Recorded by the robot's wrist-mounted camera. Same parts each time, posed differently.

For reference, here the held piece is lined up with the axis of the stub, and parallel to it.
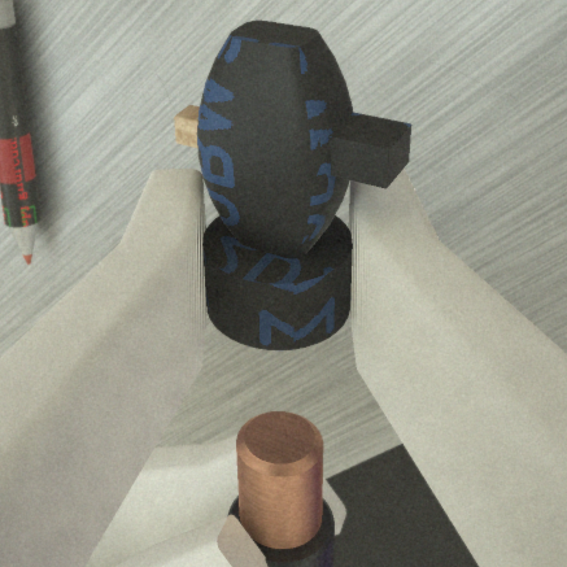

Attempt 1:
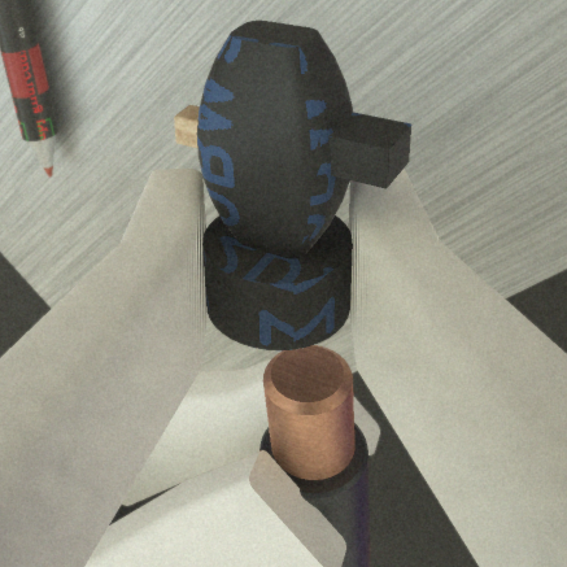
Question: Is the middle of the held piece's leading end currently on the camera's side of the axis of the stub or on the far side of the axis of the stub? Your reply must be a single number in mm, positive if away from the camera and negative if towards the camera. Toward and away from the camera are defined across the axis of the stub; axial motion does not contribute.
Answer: -0.4
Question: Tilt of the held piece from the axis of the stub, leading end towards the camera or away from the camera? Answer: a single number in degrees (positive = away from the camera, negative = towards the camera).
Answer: -7.9
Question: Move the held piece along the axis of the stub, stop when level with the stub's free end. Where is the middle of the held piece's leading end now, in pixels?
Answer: (285, 376)
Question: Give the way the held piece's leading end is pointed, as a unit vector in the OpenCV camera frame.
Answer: [0.07, 0.86, 0.50]

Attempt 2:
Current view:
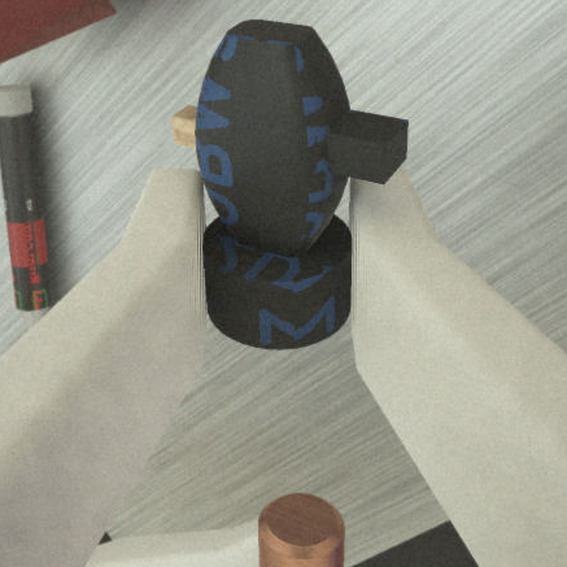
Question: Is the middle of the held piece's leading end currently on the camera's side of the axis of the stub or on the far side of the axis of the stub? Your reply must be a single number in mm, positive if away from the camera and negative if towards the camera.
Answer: 1.2
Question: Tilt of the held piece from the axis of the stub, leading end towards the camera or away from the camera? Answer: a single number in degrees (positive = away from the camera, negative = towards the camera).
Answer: 4.8
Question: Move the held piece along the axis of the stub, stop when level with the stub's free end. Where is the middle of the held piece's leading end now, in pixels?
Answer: (280, 512)
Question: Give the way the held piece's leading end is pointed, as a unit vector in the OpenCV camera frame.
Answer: [0.08, 0.87, 0.48]

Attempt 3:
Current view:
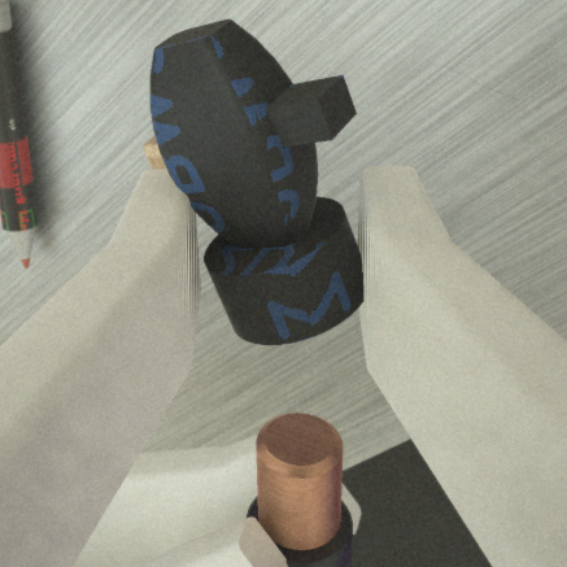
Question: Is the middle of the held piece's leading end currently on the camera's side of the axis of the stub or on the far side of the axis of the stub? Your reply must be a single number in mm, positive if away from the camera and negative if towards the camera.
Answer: -1.8
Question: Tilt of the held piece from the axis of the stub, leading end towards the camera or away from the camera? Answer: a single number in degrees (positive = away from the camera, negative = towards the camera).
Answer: -7.1
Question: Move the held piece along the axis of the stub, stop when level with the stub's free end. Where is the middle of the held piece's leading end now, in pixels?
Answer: (300, 446)
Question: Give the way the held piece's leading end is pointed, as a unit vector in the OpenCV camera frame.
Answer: [0.38, 0.87, 0.32]

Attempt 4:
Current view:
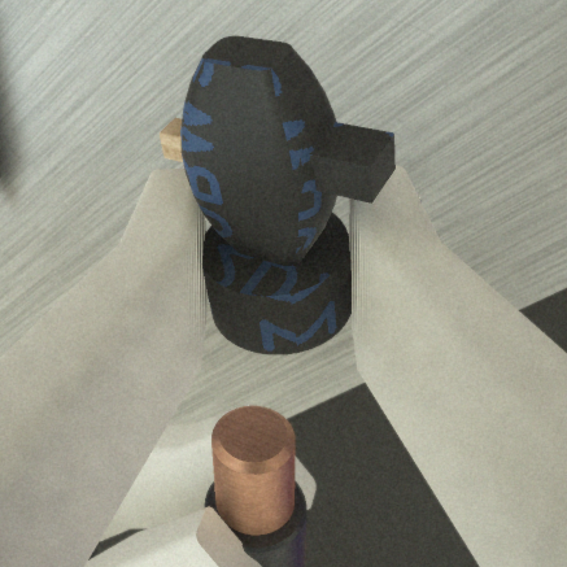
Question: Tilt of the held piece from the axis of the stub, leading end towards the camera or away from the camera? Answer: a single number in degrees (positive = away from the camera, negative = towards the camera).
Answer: 0.4
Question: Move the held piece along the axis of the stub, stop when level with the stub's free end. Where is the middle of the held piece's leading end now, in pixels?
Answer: (282, 432)
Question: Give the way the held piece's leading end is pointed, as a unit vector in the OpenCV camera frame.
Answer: [0.17, 0.80, 0.58]

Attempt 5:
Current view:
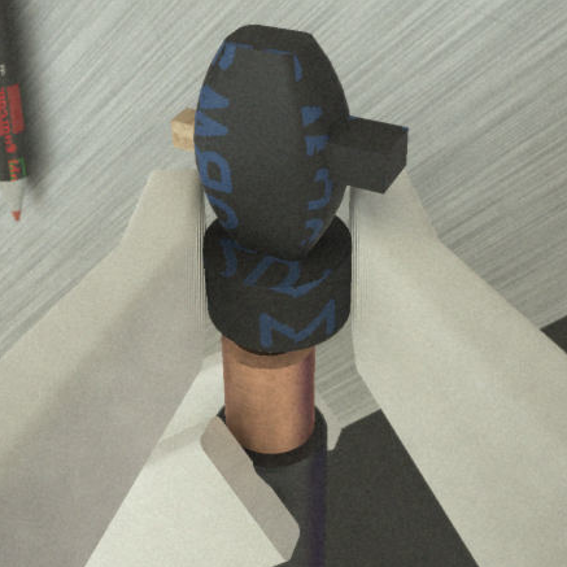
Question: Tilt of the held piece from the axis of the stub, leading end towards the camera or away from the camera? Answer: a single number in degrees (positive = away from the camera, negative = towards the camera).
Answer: 2.0
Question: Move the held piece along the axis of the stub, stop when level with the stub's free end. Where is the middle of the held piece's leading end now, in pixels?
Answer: (278, 330)
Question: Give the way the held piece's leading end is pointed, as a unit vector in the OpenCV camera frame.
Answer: [0.09, 0.85, 0.53]

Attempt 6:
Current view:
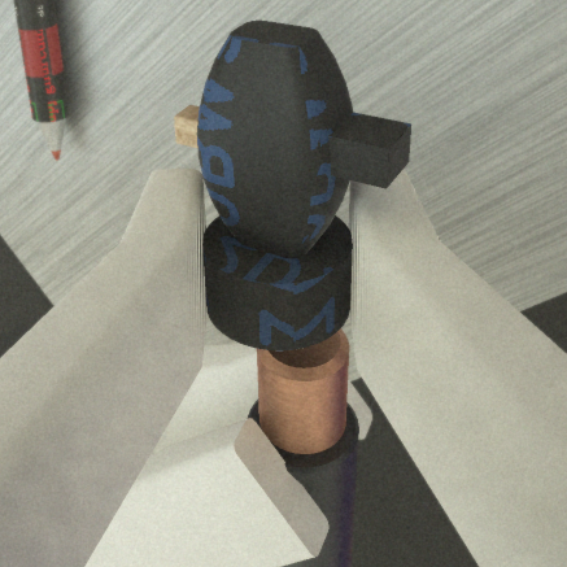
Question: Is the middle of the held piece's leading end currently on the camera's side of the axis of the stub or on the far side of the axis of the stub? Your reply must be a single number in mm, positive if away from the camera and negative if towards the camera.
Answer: -0.7
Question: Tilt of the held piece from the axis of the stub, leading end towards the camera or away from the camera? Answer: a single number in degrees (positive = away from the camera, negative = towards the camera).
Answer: -6.2
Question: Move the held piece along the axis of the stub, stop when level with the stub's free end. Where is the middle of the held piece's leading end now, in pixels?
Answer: (278, 342)
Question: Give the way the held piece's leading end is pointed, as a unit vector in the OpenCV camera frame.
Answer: [0.07, 0.86, 0.50]

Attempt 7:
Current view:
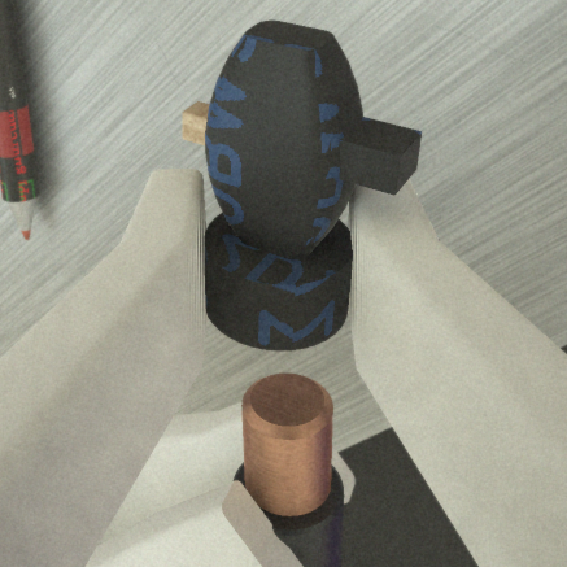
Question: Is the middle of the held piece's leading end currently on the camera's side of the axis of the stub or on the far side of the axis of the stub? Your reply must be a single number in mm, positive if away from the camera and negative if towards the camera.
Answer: 1.8
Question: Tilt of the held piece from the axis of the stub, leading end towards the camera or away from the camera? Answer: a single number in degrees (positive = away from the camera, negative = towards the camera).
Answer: -0.3
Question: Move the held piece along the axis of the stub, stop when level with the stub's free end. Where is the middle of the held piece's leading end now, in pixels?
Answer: (276, 389)
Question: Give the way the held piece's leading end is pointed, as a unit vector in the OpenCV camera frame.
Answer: [0.02, 0.86, 0.51]
